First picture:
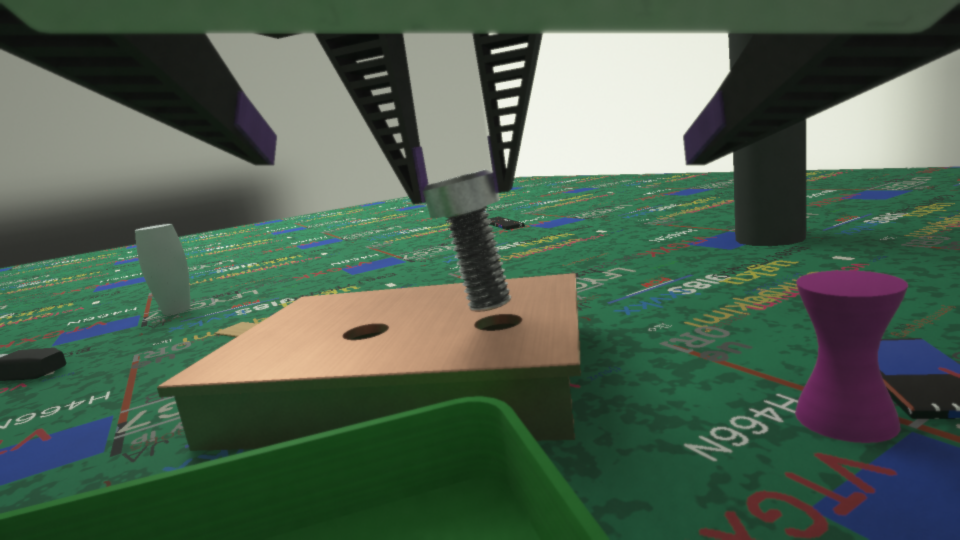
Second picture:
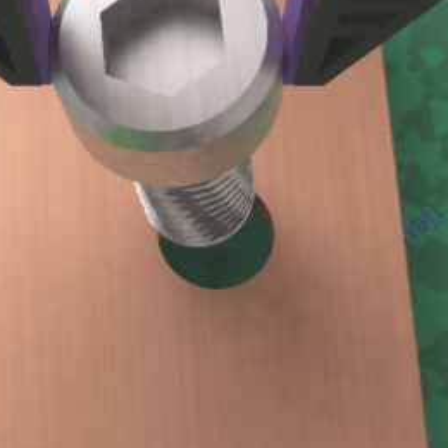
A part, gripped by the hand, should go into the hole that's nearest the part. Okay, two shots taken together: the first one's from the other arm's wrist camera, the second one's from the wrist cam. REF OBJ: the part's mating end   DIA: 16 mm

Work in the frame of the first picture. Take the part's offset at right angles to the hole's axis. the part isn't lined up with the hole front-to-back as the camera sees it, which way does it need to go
forward, toward the camera
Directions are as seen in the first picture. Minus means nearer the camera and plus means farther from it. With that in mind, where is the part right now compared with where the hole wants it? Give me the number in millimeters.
+4 mm
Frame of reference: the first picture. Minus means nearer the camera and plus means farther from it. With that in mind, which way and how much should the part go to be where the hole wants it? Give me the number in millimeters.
-4 mm
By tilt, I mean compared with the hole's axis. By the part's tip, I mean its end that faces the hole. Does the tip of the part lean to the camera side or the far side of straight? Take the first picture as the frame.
It leans to the camera side, by 2°.
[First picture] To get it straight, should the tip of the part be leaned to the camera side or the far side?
Lean it 2° to the far side.
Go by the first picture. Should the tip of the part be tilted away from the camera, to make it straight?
Yes
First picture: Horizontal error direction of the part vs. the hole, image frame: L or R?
L
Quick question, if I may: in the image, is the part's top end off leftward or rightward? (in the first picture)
It is off 7° leftward.
